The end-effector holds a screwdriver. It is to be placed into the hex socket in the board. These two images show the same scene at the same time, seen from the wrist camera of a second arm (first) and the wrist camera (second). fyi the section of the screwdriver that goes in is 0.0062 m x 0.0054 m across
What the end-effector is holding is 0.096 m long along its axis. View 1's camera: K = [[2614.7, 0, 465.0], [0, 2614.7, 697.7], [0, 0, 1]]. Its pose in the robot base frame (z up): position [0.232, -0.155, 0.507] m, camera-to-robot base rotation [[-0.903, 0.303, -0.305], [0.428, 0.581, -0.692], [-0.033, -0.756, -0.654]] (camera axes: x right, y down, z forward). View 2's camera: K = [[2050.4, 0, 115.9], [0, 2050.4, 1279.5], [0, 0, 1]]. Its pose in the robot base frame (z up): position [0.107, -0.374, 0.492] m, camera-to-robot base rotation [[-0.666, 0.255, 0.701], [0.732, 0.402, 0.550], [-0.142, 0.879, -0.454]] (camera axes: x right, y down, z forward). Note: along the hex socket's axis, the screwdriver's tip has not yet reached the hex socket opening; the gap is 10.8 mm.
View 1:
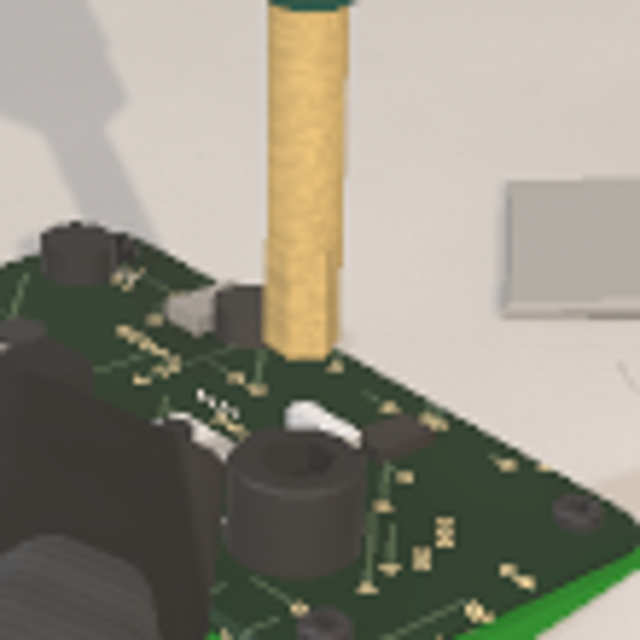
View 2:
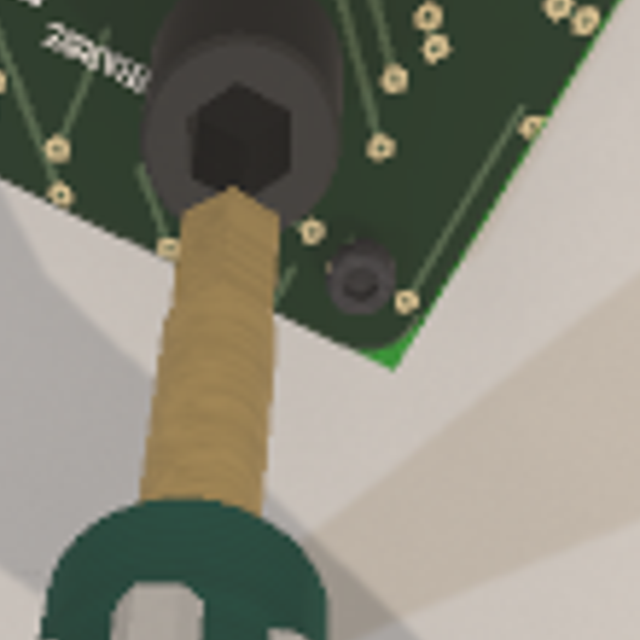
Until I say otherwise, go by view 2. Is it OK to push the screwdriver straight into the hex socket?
Not yet. Roll the screwdriver 6 deg counterclockwise, as seen from its rear end. Then slide it straight in.
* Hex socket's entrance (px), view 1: (297, 458)
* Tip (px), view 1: (302, 345)
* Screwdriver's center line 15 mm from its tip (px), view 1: (305, 179)
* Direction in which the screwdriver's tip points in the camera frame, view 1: [-0.05, 0.81, 0.59]
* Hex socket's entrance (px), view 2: (239, 144)
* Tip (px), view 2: (230, 238)
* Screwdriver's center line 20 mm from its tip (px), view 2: (206, 452)
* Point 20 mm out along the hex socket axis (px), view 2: (222, 327)
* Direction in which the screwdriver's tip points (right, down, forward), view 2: [0.09, -0.83, 0.55]
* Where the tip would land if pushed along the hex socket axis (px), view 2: (239, 144)
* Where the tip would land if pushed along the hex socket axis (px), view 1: (297, 458)

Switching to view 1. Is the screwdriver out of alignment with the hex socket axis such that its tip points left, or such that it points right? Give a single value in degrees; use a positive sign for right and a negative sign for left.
1
